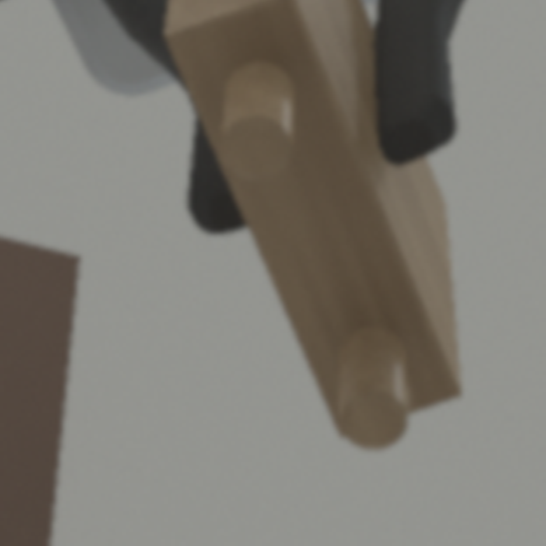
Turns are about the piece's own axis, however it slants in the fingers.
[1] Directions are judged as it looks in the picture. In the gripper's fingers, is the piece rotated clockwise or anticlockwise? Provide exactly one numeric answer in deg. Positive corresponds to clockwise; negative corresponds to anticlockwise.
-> +2

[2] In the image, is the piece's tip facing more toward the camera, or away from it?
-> Toward
